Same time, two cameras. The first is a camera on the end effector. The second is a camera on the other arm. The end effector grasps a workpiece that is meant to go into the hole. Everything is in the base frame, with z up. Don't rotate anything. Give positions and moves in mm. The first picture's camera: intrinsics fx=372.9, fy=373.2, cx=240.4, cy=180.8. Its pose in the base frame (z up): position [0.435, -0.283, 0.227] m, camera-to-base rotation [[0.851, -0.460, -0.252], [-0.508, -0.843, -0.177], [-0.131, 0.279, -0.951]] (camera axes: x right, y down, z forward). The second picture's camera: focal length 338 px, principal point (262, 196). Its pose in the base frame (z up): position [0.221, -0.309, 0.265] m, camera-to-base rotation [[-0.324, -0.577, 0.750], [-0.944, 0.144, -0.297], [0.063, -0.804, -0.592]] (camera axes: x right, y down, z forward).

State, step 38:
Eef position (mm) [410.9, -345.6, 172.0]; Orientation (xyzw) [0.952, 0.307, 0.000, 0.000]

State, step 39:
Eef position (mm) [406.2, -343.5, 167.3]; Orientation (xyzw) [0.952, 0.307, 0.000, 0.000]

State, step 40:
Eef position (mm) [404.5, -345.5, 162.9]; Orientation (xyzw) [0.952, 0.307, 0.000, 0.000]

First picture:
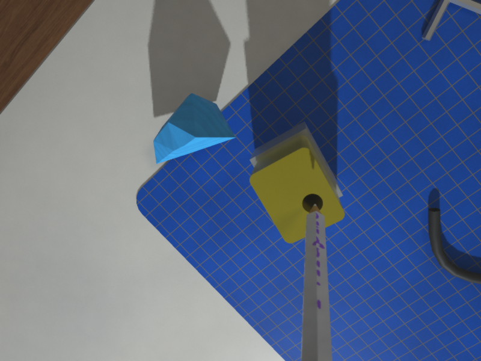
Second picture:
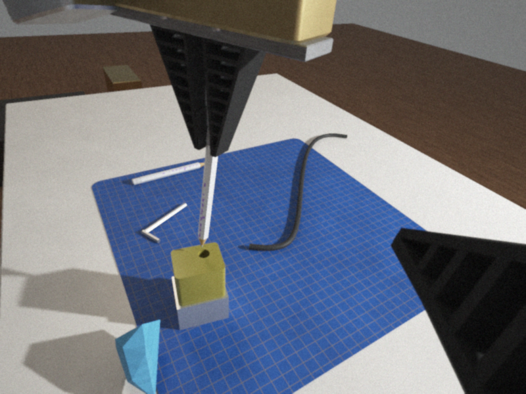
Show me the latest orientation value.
[0.952, 0.307, 0.000, 0.000]

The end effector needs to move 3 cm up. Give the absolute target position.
[404.5, -345.5, 192.9]
